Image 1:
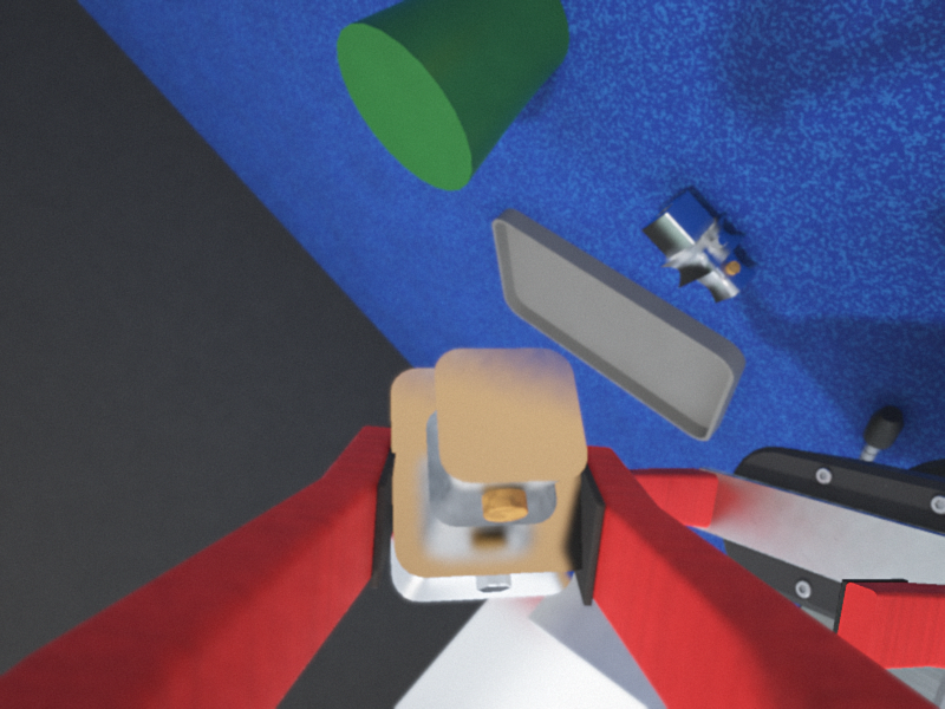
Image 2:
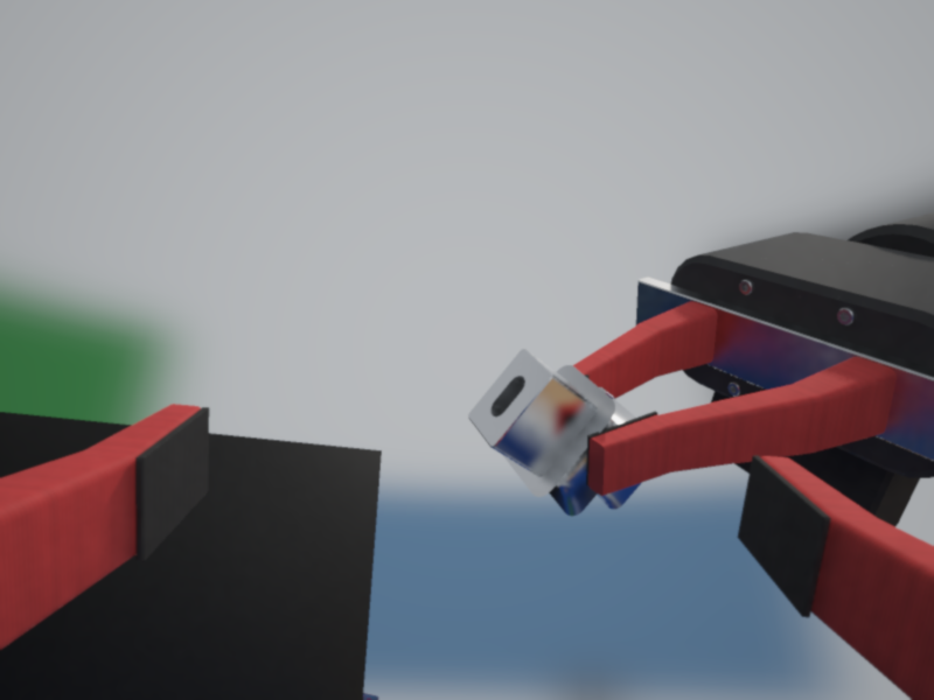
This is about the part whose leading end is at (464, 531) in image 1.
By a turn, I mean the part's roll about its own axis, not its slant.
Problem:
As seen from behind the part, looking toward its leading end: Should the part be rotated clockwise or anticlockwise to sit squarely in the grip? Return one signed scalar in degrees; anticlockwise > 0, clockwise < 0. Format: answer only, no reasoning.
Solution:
-8
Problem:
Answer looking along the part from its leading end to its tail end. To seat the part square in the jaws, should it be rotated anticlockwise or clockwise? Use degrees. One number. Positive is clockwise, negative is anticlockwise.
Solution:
-8
